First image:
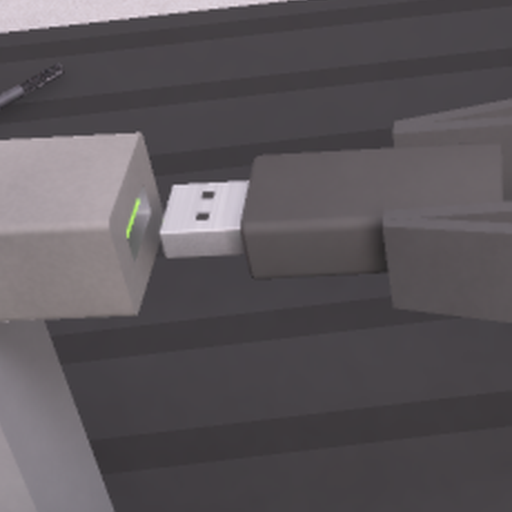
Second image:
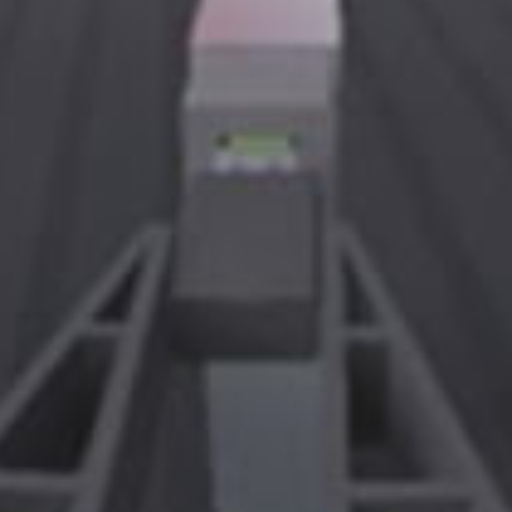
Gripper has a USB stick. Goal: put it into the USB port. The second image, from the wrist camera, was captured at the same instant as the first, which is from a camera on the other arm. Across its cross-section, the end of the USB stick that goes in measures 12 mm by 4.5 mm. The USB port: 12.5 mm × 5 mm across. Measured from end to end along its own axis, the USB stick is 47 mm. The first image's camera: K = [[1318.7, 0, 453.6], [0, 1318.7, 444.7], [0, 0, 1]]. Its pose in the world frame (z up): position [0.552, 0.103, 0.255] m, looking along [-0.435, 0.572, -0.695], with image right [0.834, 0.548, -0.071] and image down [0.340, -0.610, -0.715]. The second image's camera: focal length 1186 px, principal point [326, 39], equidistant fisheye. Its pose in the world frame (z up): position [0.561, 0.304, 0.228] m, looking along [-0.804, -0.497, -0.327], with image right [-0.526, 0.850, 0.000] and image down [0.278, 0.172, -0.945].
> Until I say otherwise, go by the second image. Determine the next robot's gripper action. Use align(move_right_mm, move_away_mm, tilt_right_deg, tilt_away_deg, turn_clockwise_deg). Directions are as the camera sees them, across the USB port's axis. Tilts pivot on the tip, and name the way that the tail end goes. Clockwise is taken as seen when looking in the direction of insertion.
align(0.0, 0.0, -1, 0, 0)
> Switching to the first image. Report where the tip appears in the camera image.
[168, 221]
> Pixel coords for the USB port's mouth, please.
[138, 222]
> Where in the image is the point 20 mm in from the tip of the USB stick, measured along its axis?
[308, 213]
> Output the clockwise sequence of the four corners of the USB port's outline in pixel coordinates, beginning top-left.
[143, 183], [151, 212], [134, 263], [125, 233]
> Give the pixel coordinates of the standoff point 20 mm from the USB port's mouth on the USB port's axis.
[278, 216]
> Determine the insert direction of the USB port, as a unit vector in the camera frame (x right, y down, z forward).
[-1.00, 0.04, 0.06]
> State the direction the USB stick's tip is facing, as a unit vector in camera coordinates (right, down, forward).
[-1.00, 0.04, 0.05]
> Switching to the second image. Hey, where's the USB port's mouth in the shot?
[258, 150]
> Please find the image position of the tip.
[257, 162]
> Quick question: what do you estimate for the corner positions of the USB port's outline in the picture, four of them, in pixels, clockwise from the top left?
[218, 136], [298, 136], [298, 165], [219, 165]
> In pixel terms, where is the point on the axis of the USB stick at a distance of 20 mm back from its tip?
[252, 223]
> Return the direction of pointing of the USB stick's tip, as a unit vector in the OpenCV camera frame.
[-0.02, -0.33, 0.94]
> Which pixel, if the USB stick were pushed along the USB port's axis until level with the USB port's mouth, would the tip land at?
[258, 150]
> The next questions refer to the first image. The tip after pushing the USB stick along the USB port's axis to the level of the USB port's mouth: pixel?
[138, 222]
